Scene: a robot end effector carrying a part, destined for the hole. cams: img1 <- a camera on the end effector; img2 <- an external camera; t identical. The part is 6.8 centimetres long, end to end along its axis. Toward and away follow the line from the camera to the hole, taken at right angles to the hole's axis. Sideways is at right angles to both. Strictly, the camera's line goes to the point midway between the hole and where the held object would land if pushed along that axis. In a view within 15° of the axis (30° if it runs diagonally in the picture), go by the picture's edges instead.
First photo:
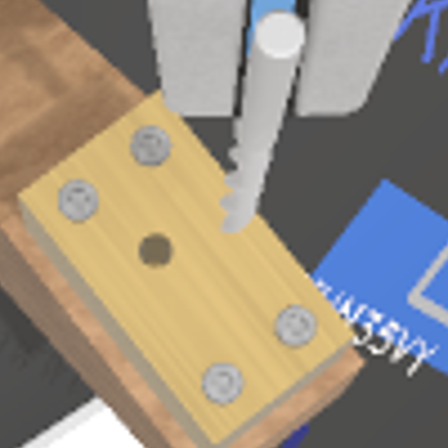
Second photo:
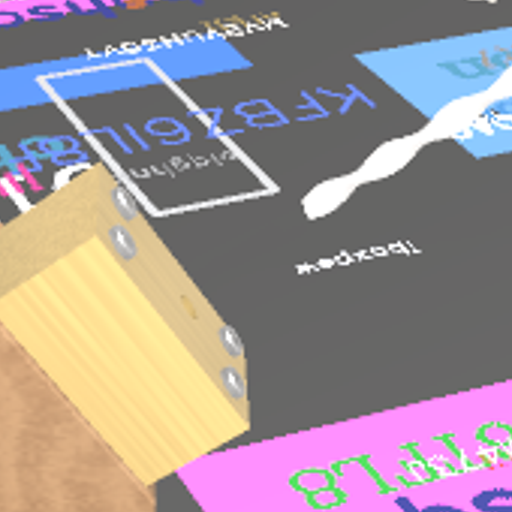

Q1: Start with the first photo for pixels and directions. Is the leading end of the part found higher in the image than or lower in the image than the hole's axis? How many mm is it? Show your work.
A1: Leading end at (234, 219), hole at (156, 250)
Gap along the axis ≈ 25.0 mm
Pushed straight in, it lands at (223, 263)
Its miss has a component of 12.1 px down in the image
Scale that way ≈ 7.67 px/mm
Offset = 12.1 / 7.67 = 1.6 mm
Answer: lower, 1.6 mm

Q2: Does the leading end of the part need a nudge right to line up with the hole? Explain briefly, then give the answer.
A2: Leading end at (234, 219), hole at (156, 250)
Gap along the axis ≈ 25.0 mm
Pushed straight in, it lands at (223, 263)
Its miss has a component of 67.6 px right
Scale that way ≈ 7.83 px/mm
Offset = 67.6 / 7.83 = 8.6 mm
Answer: no
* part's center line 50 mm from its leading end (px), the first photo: (264, 95)
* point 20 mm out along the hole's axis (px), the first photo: (158, 215)
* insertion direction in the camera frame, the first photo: [-0.03, 0.22, 0.97]
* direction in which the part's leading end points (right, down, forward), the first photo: [-0.03, 0.22, 0.97]
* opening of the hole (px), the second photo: (189, 307)
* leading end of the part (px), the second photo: (306, 209)
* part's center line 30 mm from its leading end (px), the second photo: (493, 93)
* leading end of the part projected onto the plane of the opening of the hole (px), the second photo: (165, 296)

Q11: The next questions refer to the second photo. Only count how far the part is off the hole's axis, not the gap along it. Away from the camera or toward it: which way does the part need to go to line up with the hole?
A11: away

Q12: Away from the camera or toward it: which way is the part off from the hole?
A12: toward
